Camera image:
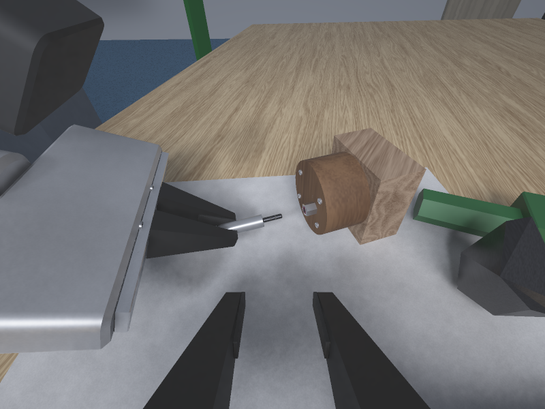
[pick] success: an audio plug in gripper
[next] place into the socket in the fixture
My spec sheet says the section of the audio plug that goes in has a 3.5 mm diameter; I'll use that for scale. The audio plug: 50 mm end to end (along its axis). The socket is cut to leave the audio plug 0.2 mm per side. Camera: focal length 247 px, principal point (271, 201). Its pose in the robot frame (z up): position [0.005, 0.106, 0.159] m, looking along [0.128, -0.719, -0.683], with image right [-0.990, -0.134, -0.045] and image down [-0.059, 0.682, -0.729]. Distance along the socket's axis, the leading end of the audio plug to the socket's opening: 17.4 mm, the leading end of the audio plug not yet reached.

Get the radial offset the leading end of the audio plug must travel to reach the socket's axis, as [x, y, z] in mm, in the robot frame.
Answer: [0.1, -0.3, -0.5]

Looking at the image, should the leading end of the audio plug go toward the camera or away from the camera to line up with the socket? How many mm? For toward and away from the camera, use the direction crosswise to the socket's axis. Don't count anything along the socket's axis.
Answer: Can't tell exactly from this view: somewhere between 7.0 mm toward and 4.0 mm away. I'd look again from closer, or from another side.

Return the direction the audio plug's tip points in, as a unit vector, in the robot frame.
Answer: [-0.94, -0.31, 0.12]

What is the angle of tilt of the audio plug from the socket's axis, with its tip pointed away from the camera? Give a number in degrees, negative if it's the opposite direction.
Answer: -9.3

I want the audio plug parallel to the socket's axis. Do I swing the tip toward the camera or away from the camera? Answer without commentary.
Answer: Away
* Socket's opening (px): (304, 210)
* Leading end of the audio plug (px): (281, 215)
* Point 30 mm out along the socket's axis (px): (264, 220)
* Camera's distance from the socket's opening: 18.2 cm
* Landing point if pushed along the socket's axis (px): (304, 209)
